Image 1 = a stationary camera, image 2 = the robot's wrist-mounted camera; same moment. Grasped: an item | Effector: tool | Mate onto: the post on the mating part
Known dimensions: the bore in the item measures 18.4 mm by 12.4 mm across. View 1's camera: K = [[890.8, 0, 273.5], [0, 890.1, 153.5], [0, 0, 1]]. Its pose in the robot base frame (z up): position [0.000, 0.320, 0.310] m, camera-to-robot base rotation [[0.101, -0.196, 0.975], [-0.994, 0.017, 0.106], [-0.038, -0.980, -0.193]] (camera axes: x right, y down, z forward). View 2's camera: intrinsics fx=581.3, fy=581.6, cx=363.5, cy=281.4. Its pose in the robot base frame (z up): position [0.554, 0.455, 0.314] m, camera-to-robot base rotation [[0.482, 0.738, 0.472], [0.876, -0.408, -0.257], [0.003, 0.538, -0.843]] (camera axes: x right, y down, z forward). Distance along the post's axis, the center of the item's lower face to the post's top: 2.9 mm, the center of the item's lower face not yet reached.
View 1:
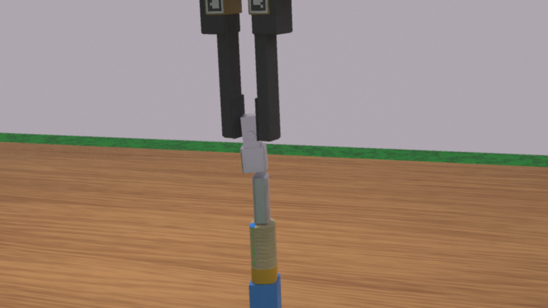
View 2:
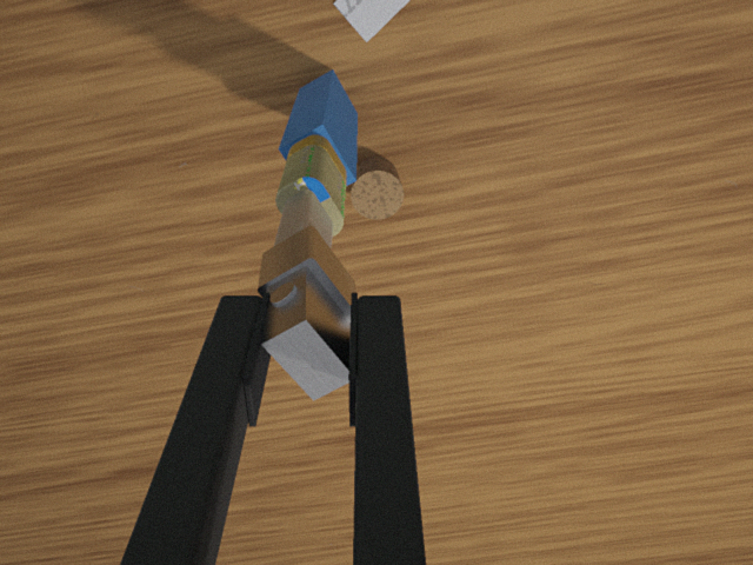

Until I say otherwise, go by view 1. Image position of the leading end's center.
(255, 169)
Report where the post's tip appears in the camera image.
(260, 173)
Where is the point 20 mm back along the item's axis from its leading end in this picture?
(252, 142)
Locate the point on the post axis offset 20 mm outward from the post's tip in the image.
(259, 146)
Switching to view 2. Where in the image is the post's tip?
(300, 268)
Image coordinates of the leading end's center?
(309, 269)
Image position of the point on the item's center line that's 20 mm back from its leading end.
(309, 310)
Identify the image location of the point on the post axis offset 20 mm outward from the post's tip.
(293, 308)
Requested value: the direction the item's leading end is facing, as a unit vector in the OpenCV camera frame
[-0.08, -0.54, 0.84]
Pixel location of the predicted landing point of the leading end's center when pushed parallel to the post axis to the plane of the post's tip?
(310, 263)
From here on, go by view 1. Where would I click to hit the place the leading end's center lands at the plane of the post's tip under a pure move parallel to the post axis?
(255, 173)
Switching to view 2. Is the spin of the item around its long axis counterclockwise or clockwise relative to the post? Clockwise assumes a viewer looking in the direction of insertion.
Counterclockwise
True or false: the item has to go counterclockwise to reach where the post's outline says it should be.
False.
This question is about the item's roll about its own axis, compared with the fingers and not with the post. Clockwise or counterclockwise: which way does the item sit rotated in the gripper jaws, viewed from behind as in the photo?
Counterclockwise
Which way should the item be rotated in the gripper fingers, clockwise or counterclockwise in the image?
Clockwise
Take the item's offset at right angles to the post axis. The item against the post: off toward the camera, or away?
toward the camera
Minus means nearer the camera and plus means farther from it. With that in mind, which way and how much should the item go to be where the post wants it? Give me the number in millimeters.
+2.0 mm
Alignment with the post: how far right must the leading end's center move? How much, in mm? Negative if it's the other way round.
-2.7
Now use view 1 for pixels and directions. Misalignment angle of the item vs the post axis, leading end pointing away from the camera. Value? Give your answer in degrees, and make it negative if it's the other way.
-3
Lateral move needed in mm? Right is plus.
3.3 mm
